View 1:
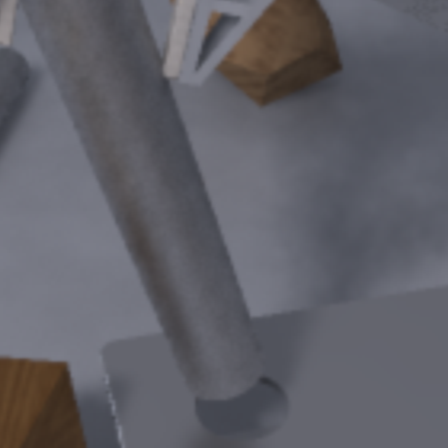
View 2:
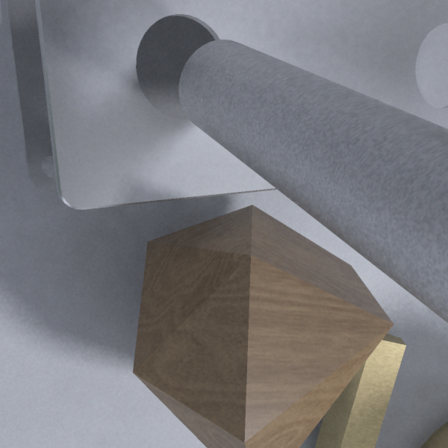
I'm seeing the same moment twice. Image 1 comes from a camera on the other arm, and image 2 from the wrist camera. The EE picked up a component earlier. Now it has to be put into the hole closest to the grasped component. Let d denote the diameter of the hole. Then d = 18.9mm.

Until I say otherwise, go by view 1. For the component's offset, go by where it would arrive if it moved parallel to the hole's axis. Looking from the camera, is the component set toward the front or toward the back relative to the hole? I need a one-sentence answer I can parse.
It is set toward the front.
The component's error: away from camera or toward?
Toward the camera.
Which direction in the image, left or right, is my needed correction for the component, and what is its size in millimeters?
Right, 3.5 mm
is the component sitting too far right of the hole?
no
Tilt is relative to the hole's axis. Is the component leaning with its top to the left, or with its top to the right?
Top to the left
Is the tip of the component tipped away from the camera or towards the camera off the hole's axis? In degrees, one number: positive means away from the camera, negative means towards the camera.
2
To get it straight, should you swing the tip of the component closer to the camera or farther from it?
closer
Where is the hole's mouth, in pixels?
[242, 405]
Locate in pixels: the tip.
[224, 369]
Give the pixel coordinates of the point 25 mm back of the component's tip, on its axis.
[186, 270]
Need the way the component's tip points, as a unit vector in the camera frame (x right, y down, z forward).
[0.22, 0.71, 0.67]
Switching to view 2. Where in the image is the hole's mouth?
[183, 68]
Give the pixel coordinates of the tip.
[220, 87]
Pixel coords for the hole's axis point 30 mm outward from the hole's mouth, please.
[261, 51]
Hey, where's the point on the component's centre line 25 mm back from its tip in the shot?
[290, 128]
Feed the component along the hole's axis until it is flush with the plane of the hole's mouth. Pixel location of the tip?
[193, 90]
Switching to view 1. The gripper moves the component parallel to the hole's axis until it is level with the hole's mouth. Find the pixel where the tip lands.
[224, 415]
